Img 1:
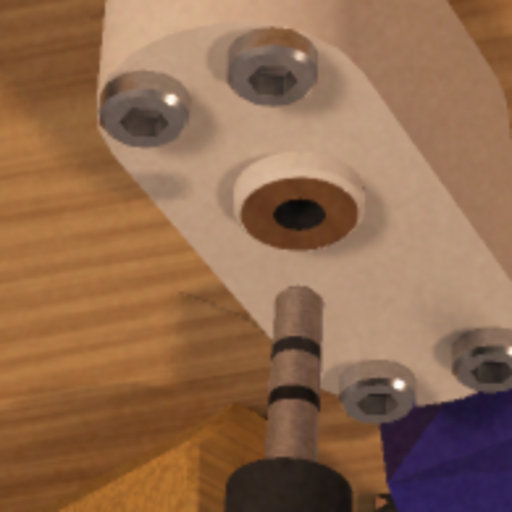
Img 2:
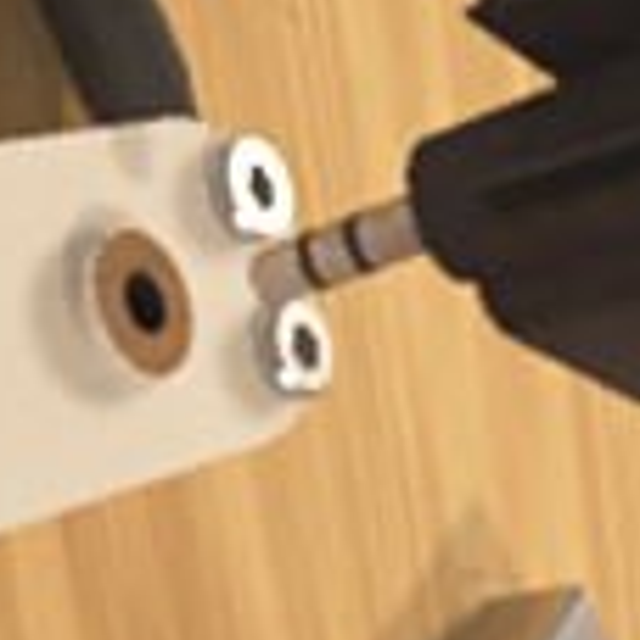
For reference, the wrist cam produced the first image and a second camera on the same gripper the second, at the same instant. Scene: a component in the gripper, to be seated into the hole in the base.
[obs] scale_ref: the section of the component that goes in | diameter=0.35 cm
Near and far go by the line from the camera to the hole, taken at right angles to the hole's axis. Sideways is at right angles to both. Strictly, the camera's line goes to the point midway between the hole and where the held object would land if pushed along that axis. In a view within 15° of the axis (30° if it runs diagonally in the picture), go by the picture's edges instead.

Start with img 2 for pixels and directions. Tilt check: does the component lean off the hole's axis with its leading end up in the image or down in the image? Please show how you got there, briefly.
Leading end at (261, 281)
10 mm back along its center line: (392, 232)
If it were straight, that would be at (393, 243)
The difference has a component of 10.7 px up in the image
At about 18.38 px/mm, that's 10.7 / 18.38 = 0.6 mm
Its back end leans asin(0.6 / 10) = 3° that way, so its leading end points down in the image
Answer: Down

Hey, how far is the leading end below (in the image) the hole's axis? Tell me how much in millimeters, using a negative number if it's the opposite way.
0.7

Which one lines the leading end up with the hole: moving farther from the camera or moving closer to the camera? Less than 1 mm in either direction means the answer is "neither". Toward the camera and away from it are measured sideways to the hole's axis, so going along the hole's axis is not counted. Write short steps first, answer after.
Img 2: leading end at (261, 281), hole at (144, 303)
Img 1: leading end at (299, 295), hole at (299, 214)
Let g be the gap along the axis, d the offset away from img 2's camera, and s the offset downward in img 2
s ≈ 0.7 mm
In img 2 it looks 7.1 mm out along the axis: 0.77 g + 0.63 d = 7.1
In img 1 it looks 5.4 mm out along the axis: 0.82 g - 0.51 d - 0.26 s = 5.4
Solving: g = 7.8 mm, d = 1.7 mm
Answer: Closer

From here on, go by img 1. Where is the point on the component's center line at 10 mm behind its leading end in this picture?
(292, 432)

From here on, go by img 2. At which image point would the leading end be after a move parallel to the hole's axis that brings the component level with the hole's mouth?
(164, 310)

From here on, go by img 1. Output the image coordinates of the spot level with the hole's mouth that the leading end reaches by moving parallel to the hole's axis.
(297, 199)
